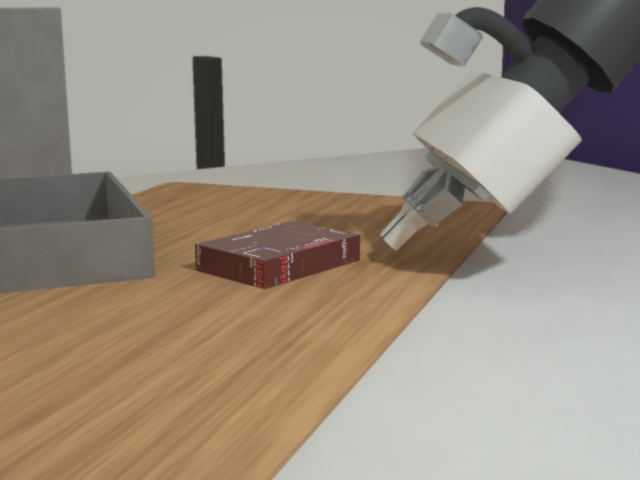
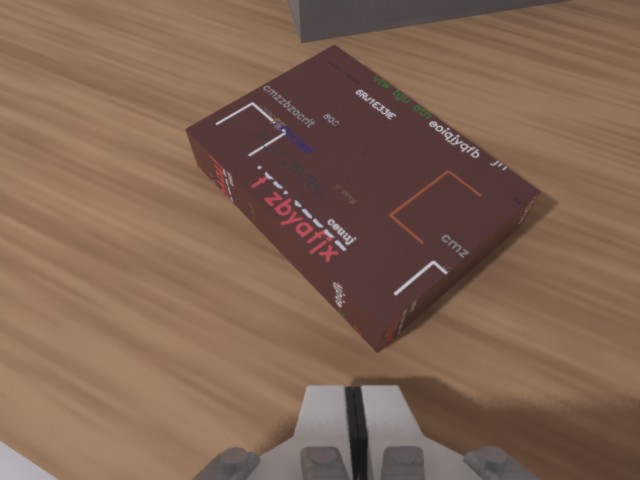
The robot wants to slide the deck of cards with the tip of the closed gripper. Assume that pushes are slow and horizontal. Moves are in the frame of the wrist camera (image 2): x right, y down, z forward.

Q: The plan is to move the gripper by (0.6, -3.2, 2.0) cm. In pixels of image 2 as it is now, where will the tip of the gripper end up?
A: (368, 264)

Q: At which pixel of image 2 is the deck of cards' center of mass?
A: (353, 177)

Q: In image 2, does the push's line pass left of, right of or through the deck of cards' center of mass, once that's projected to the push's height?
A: Right of it

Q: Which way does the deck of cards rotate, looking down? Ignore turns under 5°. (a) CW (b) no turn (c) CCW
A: c

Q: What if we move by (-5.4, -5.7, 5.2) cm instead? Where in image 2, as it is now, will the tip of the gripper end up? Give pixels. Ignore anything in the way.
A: (182, 184)

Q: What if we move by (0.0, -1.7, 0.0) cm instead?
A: (352, 332)

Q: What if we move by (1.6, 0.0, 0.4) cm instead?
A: (417, 399)

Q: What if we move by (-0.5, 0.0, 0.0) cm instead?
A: (331, 404)
